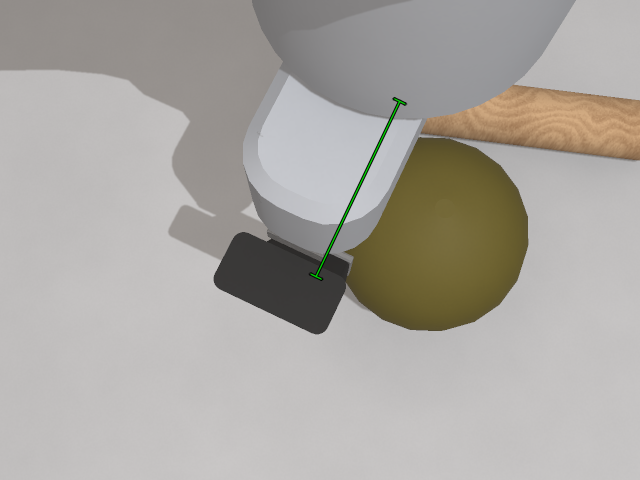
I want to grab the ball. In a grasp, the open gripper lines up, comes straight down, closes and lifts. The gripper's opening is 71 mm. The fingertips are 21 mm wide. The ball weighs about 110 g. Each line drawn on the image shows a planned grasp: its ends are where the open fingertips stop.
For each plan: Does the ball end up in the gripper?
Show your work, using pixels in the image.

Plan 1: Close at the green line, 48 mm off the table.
Open fingertips: (316, 276) and (399, 101)
Way in: clear.
The fingers overlap it by 16 mm from their tips.
They meet a corner or a slope.
That's too steep for friction to hold.
Answer: No.
